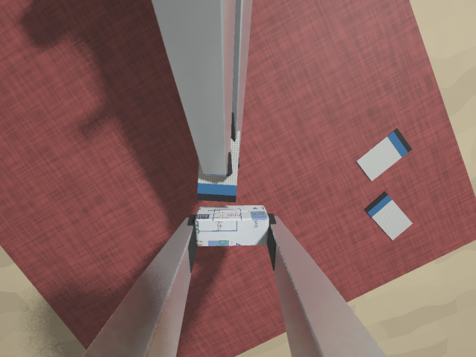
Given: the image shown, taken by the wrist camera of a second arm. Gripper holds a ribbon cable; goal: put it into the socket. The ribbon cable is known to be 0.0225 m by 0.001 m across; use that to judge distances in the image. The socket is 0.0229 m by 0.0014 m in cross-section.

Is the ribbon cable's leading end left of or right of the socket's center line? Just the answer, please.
left
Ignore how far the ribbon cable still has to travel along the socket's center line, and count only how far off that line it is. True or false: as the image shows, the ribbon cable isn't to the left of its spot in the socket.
False
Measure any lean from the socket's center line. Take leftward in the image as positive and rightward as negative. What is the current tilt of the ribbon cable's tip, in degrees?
4°
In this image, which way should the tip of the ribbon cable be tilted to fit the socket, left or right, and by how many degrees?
Right, 4 degrees
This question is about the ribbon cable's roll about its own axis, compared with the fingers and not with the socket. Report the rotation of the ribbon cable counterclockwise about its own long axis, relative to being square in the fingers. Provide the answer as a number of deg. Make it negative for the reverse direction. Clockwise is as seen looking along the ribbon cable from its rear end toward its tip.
18
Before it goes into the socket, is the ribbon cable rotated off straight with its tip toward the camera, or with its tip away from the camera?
It's rotated with its tip toward the camera.
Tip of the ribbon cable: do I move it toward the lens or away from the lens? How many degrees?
Away from the lens, 8°
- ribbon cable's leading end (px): (216, 201)
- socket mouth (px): (228, 211)
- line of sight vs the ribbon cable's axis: 79°
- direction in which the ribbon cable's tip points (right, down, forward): [-0.06, 0.99, 0.13]
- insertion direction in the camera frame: [0.00, 0.96, 0.26]
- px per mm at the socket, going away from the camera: 0.6
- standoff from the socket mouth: 7 mm
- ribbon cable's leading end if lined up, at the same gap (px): (228, 201)
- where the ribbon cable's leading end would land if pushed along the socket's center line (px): (216, 211)
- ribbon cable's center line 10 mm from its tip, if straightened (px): (216, 184)
